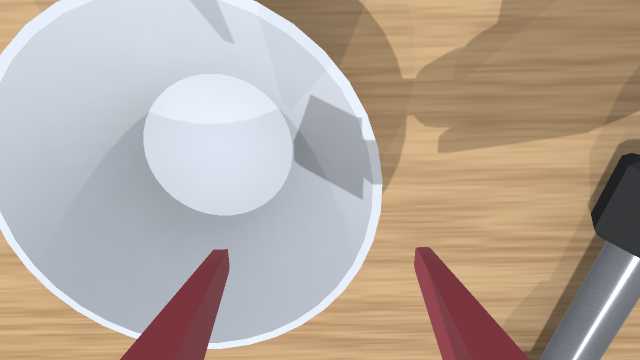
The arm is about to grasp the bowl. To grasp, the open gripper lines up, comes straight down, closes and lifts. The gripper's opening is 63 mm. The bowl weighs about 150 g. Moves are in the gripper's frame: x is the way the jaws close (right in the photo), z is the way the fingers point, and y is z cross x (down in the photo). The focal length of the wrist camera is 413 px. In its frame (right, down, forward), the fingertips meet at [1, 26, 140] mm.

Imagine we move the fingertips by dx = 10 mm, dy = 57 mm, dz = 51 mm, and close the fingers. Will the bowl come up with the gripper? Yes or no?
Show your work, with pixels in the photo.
Open fingertips: [279, 297] and [404, 296]
Their height above the table: 30 mm
Way in: a finger hits the bowl at [266, 338].
Answer: No

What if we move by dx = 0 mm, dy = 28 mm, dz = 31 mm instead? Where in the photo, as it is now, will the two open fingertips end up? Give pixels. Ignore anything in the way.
[249, 273] and [394, 271]

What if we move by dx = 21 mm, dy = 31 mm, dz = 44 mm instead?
[299, 262] and [434, 260]

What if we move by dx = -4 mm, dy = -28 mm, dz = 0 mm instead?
[207, 180] and [408, 178]

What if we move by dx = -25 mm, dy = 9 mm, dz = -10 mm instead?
[149, 300] and [343, 298]

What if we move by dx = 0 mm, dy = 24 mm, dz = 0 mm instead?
[235, 315] and [409, 313]

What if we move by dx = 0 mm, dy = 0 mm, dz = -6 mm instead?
[225, 267] and [418, 265]

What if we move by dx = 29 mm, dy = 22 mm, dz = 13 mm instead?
[315, 286] and [478, 284]
